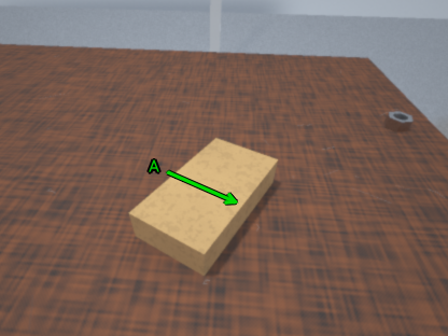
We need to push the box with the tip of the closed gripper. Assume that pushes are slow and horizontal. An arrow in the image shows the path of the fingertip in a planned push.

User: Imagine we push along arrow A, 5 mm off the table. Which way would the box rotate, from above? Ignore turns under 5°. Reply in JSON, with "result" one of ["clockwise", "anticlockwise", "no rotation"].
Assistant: {"result": "clockwise"}
